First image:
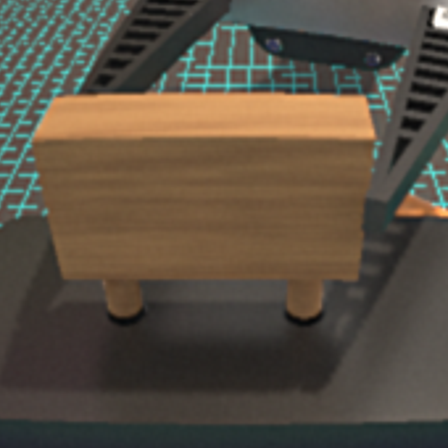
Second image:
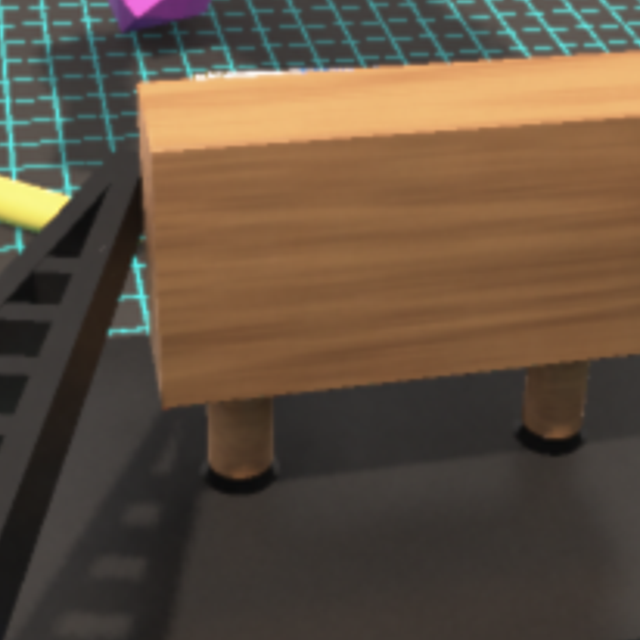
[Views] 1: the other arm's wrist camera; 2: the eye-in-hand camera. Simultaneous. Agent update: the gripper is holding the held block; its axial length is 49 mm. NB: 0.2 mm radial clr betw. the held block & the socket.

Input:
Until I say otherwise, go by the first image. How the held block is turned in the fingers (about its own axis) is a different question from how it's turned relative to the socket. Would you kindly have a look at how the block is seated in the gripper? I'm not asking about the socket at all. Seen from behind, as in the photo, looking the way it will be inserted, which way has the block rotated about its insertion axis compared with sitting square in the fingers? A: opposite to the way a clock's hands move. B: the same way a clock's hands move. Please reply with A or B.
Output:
A
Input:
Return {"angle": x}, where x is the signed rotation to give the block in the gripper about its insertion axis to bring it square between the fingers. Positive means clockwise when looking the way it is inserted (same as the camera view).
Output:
{"angle": 16}
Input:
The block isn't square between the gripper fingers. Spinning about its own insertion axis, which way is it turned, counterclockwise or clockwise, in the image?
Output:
counterclockwise
